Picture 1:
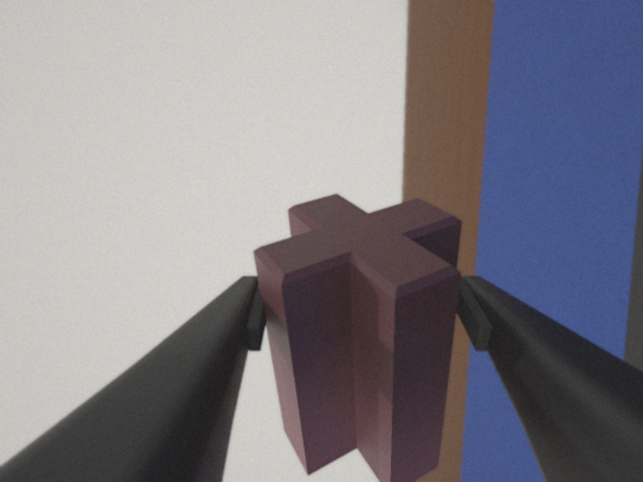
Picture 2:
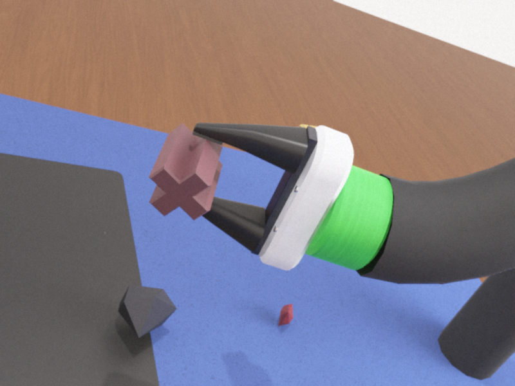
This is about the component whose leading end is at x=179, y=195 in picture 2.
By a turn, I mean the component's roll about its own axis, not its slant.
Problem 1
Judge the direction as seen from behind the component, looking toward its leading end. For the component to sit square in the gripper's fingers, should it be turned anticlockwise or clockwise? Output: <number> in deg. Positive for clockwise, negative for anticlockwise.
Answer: +28.3
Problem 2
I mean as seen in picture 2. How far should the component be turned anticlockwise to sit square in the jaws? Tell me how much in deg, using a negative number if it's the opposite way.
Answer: +28.3
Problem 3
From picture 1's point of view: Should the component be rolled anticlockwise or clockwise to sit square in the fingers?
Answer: Clockwise
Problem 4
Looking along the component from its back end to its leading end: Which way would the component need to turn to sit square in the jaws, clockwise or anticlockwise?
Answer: Clockwise
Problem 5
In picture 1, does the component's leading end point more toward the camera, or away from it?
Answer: Away
